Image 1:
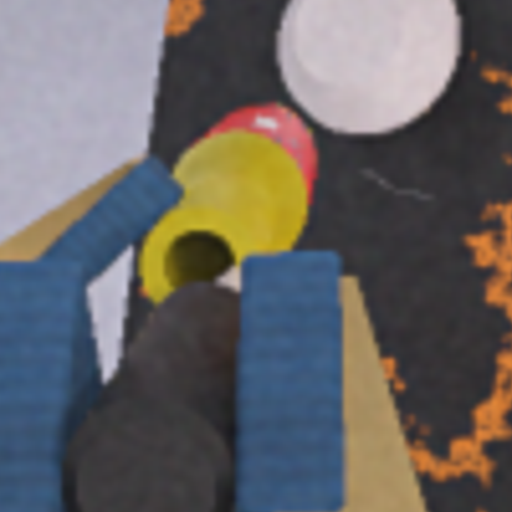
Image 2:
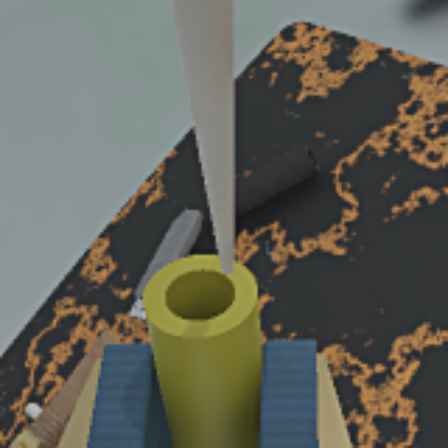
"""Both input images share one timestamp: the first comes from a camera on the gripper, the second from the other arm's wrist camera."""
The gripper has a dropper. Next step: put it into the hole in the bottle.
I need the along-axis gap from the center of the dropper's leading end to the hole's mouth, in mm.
1 mm
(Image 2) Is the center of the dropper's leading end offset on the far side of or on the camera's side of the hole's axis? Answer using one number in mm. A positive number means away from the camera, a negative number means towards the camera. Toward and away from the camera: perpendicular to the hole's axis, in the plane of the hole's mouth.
2
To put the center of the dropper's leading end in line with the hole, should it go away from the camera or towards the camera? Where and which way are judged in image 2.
towards
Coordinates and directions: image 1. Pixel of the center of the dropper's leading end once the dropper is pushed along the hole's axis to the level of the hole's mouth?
(236,271)
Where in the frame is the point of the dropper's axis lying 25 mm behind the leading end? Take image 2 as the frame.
(207,53)
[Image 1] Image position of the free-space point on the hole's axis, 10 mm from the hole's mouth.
(191,281)
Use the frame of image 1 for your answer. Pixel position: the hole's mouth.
(200,265)
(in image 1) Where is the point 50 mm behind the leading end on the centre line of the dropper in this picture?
(191,378)
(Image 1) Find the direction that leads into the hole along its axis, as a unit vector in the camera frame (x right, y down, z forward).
[-0.04, -0.19, 0.98]
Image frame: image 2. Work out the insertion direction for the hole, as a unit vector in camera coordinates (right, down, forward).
[-0.01, 0.60, 0.80]
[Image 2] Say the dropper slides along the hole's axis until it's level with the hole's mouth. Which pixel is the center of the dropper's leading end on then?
(228,277)
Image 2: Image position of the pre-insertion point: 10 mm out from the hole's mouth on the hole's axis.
(189,217)
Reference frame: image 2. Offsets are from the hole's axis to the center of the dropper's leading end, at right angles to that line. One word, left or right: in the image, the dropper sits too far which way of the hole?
right
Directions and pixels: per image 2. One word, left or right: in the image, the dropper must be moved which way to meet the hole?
left
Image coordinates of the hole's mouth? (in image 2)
(200,294)
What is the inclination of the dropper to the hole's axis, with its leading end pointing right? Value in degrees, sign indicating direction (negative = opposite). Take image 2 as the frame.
0
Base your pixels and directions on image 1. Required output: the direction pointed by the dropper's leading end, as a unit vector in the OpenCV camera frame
[-0.04, -0.19, 0.98]
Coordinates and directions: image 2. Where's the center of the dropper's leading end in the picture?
(227,270)
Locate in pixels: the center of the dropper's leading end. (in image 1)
(235,272)
